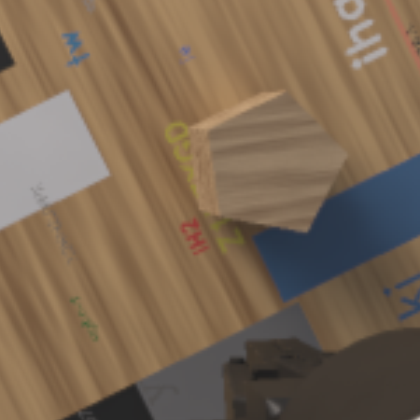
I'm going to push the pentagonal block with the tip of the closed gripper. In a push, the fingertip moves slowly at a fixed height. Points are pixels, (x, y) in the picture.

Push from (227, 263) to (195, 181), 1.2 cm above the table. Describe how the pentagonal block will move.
It slides, and turns clockwise by about 35° (seen from above).
